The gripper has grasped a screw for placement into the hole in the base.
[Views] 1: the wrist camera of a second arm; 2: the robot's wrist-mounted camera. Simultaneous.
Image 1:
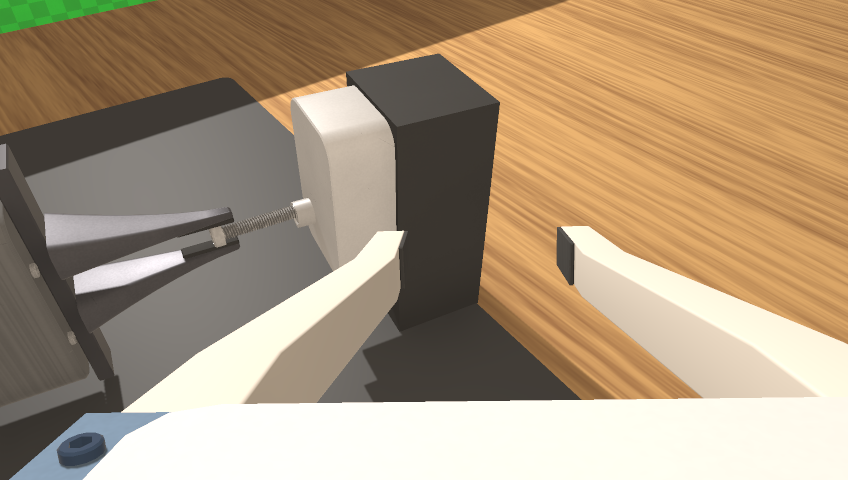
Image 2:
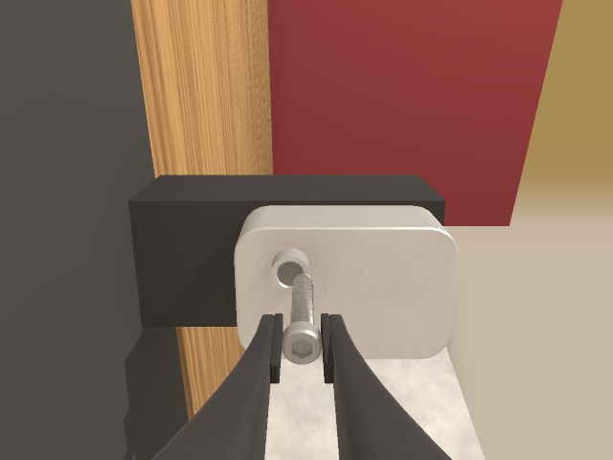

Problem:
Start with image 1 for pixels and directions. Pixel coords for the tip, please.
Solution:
(294, 211)
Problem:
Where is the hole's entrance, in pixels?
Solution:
(294, 215)
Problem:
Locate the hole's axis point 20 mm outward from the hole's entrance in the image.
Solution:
(248, 228)
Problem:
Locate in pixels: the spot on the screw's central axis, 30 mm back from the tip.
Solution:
(223, 233)
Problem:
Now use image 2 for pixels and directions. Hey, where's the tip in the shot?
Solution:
(303, 282)
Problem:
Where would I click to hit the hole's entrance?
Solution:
(290, 274)
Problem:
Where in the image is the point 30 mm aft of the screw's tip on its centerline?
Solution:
(302, 337)
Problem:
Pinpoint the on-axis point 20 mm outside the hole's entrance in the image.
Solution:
(288, 305)
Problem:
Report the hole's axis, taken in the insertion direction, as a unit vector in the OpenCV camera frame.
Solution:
[0.00, -0.30, 0.95]
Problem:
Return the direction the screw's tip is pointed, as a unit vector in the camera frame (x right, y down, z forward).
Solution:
[0.01, -0.33, 0.94]
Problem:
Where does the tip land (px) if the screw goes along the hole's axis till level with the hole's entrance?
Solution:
(303, 282)
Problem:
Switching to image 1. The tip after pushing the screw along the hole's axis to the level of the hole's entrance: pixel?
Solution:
(295, 211)
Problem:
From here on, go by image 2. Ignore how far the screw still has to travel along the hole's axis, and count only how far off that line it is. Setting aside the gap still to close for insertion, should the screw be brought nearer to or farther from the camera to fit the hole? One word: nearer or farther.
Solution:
nearer
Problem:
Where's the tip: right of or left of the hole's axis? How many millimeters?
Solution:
right, 4 mm
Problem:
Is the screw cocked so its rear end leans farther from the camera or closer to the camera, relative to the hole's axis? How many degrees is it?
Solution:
farther, 2°
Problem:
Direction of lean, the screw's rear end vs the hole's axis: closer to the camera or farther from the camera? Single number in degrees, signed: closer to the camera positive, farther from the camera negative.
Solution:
-2
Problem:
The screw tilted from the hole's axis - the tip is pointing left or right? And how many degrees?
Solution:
right, 1°
